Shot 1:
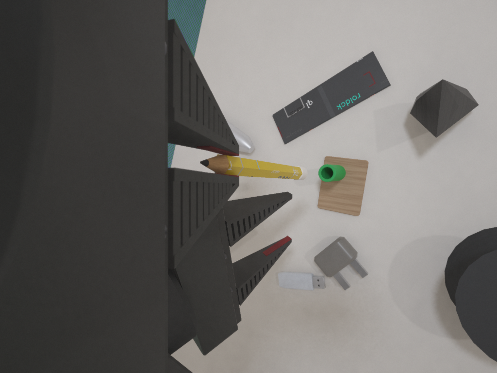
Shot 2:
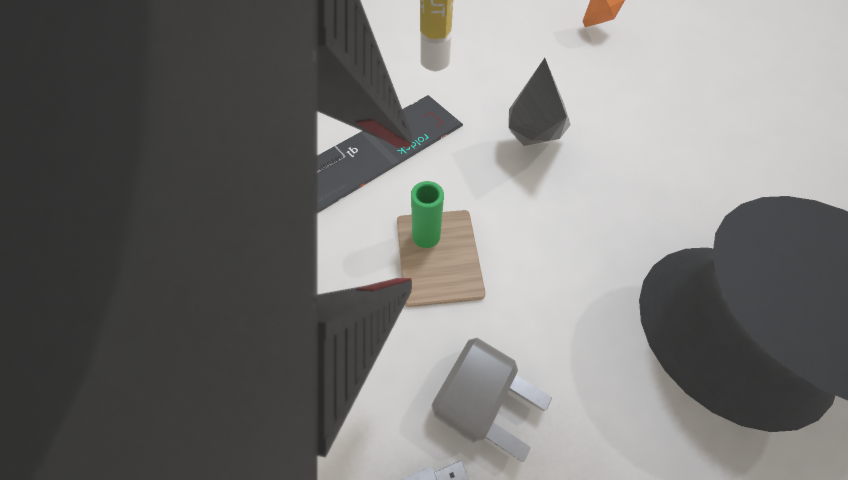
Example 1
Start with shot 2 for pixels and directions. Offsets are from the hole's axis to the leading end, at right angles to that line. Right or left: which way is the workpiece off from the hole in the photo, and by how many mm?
Right, 1 mm
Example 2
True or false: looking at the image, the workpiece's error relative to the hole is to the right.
True
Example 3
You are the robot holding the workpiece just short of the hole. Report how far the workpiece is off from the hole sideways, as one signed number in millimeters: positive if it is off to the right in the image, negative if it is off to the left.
+1 mm
